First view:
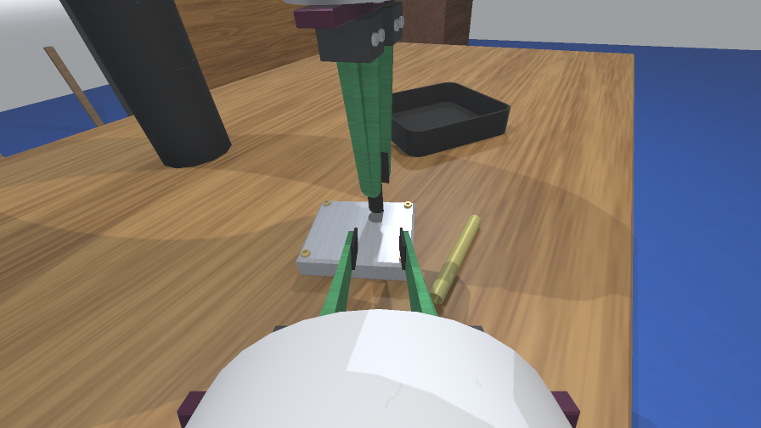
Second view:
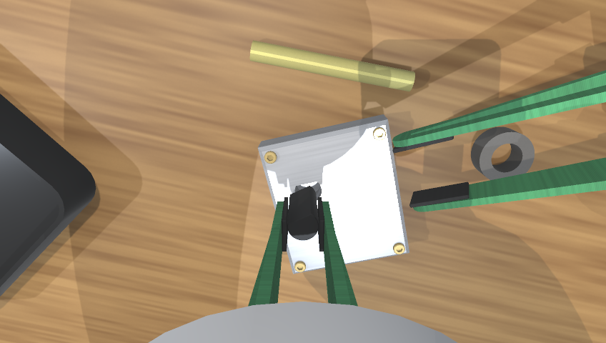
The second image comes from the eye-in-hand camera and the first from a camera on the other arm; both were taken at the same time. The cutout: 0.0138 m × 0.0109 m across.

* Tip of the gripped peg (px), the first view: (377, 207)
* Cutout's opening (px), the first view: (377, 216)
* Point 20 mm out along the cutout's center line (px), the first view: (375, 194)
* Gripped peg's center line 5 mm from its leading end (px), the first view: (377, 202)
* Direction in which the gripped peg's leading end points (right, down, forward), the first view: [0.06, 0.76, 0.64]
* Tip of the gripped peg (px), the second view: (303, 196)
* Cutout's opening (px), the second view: (308, 190)
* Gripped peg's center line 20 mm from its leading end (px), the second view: (303, 213)
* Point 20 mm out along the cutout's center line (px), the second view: (307, 207)
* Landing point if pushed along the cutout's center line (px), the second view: (303, 191)
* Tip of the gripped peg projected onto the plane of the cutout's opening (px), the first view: (378, 214)

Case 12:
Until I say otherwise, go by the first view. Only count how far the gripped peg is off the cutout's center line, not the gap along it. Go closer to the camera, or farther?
Closer.

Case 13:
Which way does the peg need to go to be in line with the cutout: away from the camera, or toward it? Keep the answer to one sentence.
It needs to go toward the camera.

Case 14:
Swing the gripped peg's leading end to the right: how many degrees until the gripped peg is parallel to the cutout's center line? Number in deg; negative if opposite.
0

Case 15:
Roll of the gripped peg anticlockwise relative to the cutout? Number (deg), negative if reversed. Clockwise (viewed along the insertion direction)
13

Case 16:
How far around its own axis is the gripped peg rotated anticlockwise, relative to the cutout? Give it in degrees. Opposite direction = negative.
13
